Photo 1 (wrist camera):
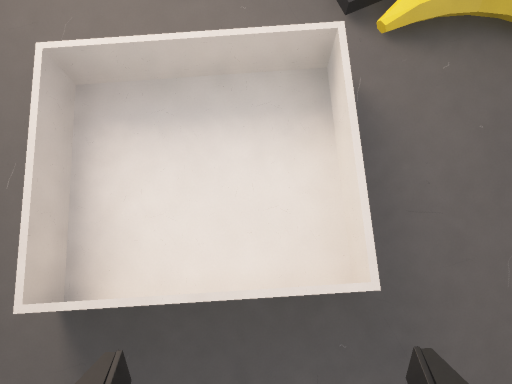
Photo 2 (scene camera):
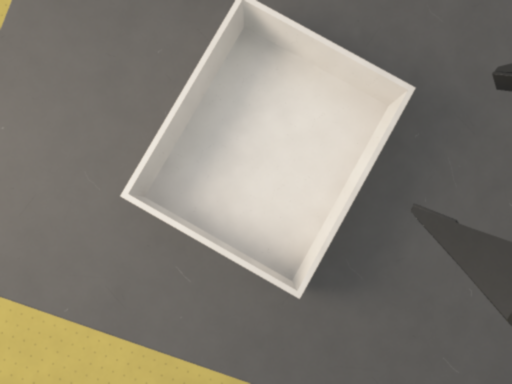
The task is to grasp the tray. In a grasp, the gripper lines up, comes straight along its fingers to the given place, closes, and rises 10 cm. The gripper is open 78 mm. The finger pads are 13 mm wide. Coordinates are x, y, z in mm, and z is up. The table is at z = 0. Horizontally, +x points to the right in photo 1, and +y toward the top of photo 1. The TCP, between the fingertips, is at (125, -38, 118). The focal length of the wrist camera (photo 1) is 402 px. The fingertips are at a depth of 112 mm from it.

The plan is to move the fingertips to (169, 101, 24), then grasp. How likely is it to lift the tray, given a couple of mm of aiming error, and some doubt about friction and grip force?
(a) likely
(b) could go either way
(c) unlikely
a
